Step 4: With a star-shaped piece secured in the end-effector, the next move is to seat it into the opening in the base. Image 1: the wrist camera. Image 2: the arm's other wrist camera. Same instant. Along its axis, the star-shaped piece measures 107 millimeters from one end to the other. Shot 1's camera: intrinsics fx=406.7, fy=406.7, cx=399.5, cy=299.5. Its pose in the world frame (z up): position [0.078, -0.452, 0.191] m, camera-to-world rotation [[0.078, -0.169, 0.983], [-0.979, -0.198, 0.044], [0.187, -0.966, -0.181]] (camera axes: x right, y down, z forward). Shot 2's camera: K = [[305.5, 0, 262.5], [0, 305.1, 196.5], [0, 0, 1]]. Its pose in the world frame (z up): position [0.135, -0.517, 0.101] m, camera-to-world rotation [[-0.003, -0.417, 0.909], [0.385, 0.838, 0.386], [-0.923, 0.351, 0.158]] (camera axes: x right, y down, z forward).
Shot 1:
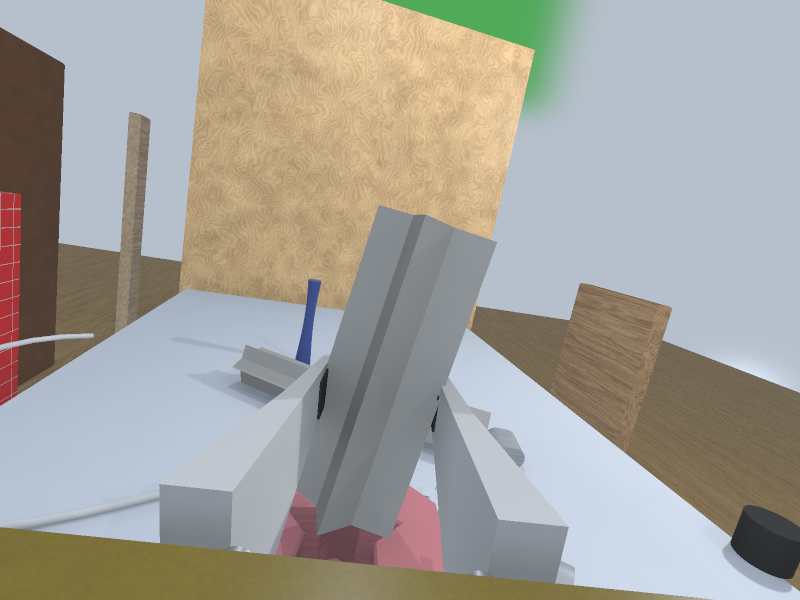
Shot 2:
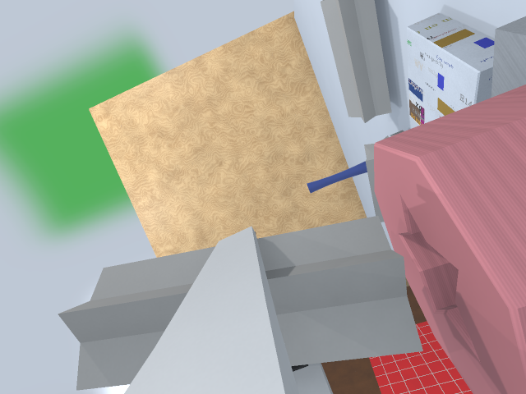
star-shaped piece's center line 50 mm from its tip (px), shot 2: (246, 304)
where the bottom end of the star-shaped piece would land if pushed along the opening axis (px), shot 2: (428, 271)
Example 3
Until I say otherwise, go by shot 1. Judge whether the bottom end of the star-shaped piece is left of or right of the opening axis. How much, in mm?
0 mm
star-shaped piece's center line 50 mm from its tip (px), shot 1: (387, 378)
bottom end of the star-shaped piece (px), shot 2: (395, 281)
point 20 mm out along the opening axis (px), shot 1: (349, 480)
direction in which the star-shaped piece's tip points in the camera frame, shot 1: [-0.32, 0.94, 0.11]
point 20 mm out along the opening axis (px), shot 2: (367, 290)
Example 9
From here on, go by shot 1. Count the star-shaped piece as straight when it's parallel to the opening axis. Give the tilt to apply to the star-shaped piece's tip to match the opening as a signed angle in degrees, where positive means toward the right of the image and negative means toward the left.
+7.9°
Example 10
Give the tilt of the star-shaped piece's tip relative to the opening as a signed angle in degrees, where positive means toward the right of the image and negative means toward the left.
-7.9°
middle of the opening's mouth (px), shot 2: (429, 271)
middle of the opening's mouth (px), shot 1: (341, 527)
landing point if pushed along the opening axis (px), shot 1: (340, 526)
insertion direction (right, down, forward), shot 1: [-0.19, 0.97, 0.18]
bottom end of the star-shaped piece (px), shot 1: (344, 501)
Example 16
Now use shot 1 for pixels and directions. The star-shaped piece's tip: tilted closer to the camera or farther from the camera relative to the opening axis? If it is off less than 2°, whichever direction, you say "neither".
closer
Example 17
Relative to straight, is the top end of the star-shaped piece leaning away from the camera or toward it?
It leans 3.6 degrees away from the camera.
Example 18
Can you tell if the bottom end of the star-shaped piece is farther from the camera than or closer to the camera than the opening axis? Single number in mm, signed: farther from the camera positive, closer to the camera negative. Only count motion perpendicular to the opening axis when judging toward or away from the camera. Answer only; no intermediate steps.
1
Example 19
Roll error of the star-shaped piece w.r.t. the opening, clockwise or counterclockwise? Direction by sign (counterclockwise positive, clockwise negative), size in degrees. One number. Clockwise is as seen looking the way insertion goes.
17.4
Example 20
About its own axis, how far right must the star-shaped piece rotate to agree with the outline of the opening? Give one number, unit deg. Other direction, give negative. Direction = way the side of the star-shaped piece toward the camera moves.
-17.4
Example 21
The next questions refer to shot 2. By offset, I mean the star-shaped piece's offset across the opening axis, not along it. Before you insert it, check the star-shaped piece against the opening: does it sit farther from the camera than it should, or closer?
Farther
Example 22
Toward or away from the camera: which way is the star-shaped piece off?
Away from the camera
